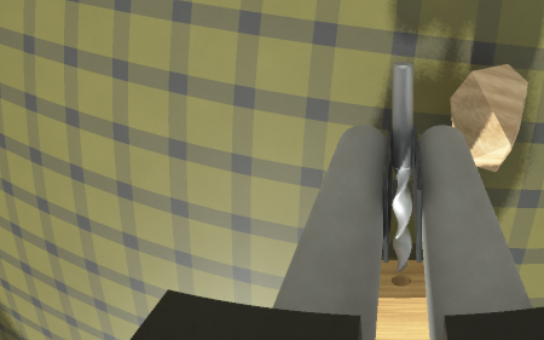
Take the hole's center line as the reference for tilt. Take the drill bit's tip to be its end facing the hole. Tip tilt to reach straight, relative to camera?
2° toward the camera.

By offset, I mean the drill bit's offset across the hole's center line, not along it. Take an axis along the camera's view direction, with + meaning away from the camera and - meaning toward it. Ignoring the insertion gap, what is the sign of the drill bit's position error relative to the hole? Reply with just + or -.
+

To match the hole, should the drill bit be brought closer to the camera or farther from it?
Closer

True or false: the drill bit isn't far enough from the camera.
False
